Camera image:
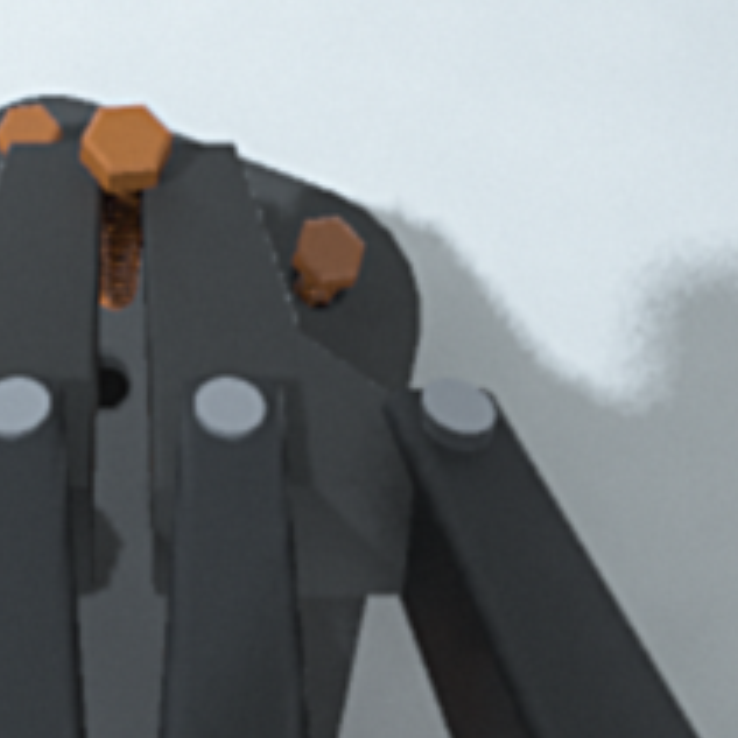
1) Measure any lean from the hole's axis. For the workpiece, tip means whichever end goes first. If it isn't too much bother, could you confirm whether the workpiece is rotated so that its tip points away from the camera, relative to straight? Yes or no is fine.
No

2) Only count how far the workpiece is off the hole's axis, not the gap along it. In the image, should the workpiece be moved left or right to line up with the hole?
Left

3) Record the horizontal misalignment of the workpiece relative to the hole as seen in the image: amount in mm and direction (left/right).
1.4 mm right

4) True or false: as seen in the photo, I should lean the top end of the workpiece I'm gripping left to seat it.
True

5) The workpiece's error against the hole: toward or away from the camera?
Away
